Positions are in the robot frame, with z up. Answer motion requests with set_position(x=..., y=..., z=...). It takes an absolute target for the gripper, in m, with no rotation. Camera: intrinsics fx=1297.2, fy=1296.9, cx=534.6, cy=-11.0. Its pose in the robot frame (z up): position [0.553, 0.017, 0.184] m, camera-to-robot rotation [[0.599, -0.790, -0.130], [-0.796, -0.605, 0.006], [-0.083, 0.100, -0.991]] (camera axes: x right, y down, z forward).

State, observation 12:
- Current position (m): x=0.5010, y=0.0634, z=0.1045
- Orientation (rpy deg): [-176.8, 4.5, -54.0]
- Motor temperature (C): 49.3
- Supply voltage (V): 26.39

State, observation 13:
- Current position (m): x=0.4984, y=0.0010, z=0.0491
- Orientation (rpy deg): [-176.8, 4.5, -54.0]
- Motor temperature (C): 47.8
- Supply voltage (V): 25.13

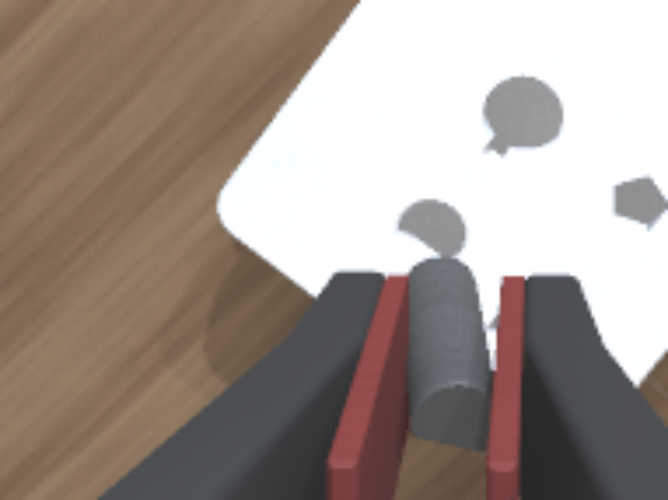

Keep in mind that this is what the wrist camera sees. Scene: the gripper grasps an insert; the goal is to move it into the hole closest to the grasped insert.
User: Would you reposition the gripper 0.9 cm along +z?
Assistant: set_position(x=0.4984, y=0.0010, z=0.0581)
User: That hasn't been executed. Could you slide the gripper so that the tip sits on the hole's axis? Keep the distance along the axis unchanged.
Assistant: set_position(x=0.4955, y=0.0047, z=0.0491)
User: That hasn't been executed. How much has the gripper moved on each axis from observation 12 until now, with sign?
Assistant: x=-0.0026, y=-0.0624, z=-0.0554
